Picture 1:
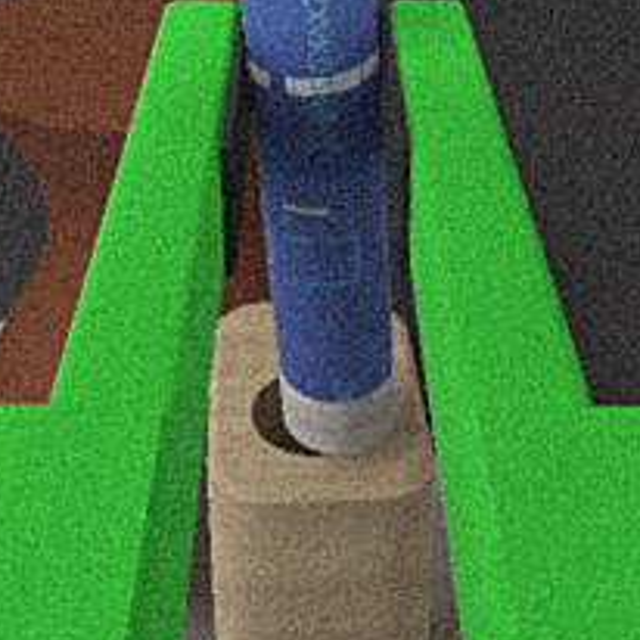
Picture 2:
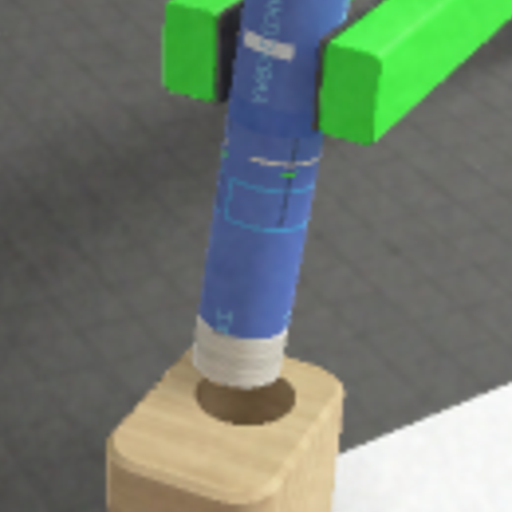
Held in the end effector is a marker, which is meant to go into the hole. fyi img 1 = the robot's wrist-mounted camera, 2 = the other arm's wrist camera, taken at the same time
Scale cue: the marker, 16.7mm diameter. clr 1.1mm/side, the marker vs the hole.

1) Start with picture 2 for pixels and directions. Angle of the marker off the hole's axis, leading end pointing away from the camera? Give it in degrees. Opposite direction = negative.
-5

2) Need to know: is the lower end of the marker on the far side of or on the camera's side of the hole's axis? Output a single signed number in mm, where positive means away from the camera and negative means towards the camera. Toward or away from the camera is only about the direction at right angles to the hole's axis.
4.9

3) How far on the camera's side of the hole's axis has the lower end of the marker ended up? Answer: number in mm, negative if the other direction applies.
-4.9

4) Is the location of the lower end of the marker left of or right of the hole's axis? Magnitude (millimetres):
Left, 2.2 mm

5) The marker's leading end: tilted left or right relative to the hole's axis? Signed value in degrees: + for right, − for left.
-6

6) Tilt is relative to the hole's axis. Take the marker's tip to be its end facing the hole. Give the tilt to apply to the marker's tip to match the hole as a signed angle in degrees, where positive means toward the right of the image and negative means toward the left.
+6°
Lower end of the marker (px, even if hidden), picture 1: x=340, y=412
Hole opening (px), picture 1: x=312, y=410
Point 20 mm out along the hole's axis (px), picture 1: x=311, y=299
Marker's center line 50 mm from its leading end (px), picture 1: x=319, y=135
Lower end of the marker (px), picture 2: x=235, y=368
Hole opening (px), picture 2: x=245, y=395
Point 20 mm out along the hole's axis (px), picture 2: x=250, y=303
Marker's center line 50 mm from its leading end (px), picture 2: x=277, y=112
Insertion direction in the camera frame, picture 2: [-0.06, 0.77, 0.64]
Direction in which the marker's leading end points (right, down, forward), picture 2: [-0.16, 0.81, 0.56]
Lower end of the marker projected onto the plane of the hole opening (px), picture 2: x=234, y=379
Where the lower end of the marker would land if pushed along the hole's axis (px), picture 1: x=340, y=426

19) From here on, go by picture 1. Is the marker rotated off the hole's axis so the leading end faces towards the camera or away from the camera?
Away

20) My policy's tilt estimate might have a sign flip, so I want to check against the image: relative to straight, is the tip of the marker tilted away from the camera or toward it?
The tip is tilted away from the camera.
